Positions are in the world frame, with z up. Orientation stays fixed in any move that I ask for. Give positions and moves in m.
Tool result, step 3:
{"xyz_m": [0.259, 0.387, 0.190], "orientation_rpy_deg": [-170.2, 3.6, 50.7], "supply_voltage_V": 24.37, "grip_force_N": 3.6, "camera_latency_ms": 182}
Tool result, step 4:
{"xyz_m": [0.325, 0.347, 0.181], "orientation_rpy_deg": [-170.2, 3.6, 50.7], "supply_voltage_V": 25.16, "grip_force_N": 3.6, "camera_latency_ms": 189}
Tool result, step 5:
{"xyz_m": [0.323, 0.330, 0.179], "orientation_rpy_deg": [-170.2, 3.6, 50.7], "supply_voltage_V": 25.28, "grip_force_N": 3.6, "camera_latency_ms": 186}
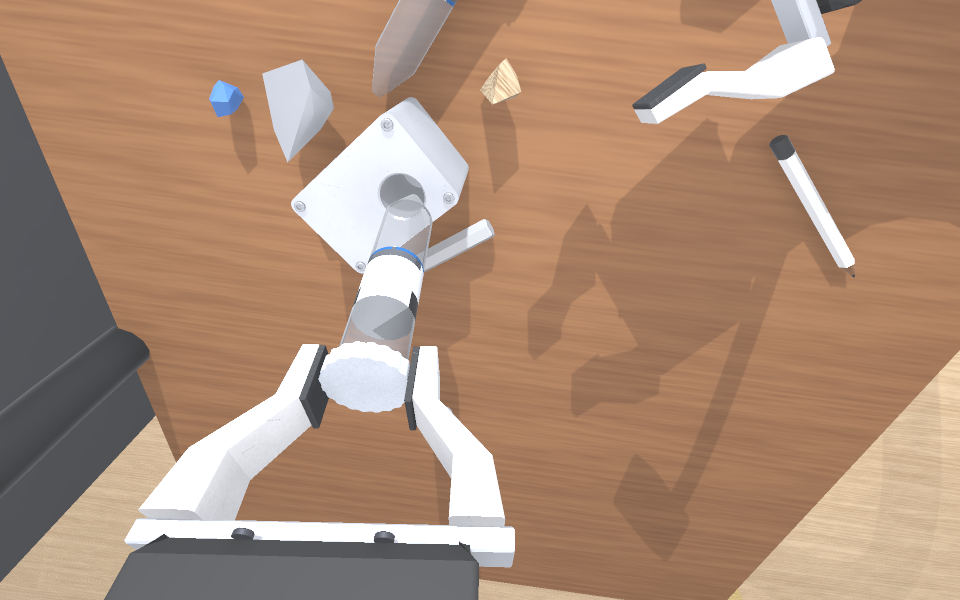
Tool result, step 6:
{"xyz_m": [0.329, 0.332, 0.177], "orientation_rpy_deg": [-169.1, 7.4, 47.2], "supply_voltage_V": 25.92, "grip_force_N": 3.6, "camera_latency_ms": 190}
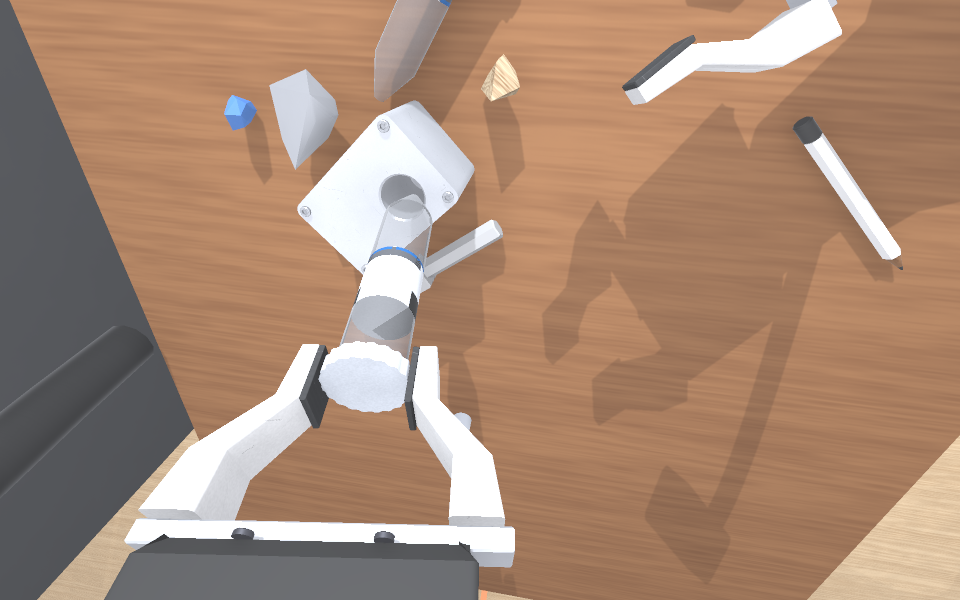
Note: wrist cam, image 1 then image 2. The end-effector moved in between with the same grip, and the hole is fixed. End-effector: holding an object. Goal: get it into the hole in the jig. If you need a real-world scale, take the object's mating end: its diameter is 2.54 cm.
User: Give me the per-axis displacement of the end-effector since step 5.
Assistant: [0.006, 0.002, -0.002]

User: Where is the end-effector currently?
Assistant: [0.329, 0.332, 0.177]
